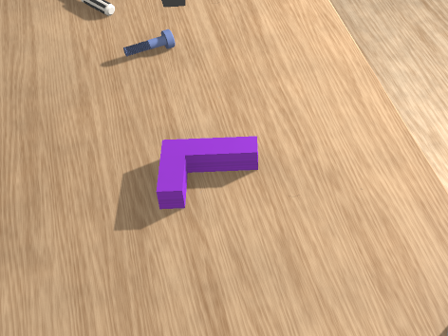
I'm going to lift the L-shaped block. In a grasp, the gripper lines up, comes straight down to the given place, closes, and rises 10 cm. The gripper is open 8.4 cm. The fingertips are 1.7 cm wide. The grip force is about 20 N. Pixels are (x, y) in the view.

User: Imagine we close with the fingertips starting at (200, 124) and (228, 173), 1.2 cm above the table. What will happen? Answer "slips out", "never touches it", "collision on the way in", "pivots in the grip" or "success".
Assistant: success
